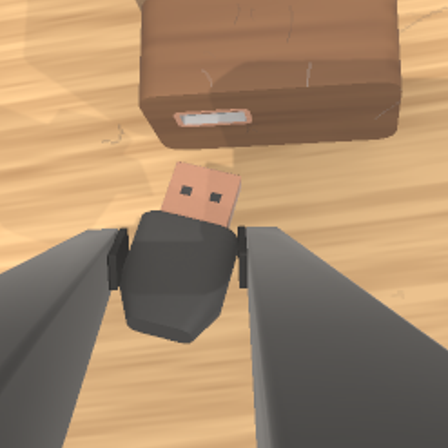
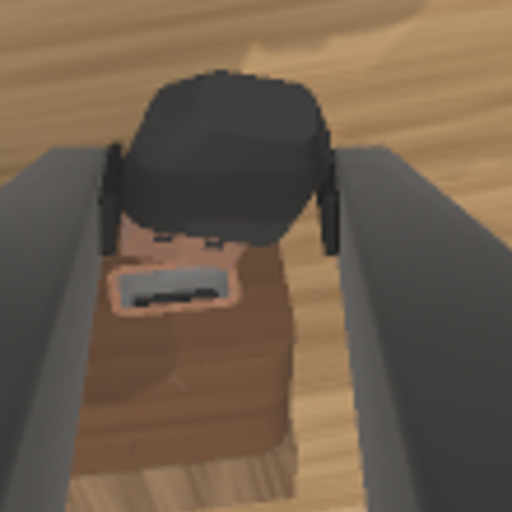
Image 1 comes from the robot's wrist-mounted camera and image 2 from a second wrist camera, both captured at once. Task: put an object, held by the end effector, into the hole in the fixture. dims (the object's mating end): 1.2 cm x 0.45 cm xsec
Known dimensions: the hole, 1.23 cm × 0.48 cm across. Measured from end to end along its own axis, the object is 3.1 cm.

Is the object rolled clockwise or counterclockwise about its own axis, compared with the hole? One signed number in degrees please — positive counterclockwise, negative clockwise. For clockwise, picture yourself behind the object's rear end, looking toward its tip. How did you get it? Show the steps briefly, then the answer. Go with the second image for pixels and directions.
Across its tip, its midline runs from (121, 236) to (231, 252)
Matched to the hole, that would run from (121, 243) to (231, 244)
So it's rolled about 8° clockwise
Answer: -8

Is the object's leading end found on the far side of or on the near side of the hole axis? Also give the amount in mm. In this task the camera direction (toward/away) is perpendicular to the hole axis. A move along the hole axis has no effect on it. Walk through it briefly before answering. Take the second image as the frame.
The second image: tip at (176, 244), hole at (174, 286)
The first image: tip at (209, 174), hole at (213, 118)
Let g be the gap along the axis, d the offset away from the second image's camera, and s the offset to the right in the second image
s ≈ 0.4 mm
In the second image it looks 4.4 mm out along the axis: 0.59 g + 0.8 d = 4.4
In the first image it looks 10.1 mm out along the axis: 0.92 g + 0.4 d + 0.02 s = 10.1
Solving: g = 12.6 mm, d = -3.8 mm
Answer: Near side, 3.8 mm

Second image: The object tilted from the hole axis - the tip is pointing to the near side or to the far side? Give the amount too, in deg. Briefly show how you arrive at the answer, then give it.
Tip at (176, 244)
30 mm back along its center line: (254, 112)
If it were straight, that would be at (173, 46)
The difference has a component of 55.0 px to the near side
At about 7.97 px/mm, that's 55.0 / 7.97 = 6.9 mm
Its rear end leans asin(6.9 / 30) = 13° that way, so its tip points to the far side
Answer: Far side, 13°

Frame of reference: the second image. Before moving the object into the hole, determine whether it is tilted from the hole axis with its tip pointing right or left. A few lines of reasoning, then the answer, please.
Tip at (176, 244)
30 mm back along its center line: (254, 112)
If it were straight, that would be at (173, 46)
The difference has a component of 79.1 px right
At about 10.86 px/mm, that's 79.1 / 10.86 = 7.3 mm
Its rear end leans asin(7.3 / 30) = 14° that way, so its tip points left
Answer: Left

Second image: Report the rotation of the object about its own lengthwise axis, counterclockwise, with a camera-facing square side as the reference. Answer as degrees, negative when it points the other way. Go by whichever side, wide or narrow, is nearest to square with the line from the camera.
25
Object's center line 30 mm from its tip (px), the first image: (161, 323)
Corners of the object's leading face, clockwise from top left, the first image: (177, 160), (242, 175), (241, 188), (178, 173)
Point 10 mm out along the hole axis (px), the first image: (212, 167)
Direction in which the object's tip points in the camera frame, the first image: [0.25, -0.86, 0.45]
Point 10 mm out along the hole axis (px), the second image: (173, 231)
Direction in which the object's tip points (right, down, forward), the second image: [-0.26, 0.43, 0.86]
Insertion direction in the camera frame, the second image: [-0.01, 0.64, 0.77]
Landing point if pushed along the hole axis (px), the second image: (177, 314)
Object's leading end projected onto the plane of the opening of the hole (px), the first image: (210, 109)

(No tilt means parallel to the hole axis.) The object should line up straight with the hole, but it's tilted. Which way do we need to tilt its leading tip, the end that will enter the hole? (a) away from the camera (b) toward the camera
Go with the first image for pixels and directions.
b
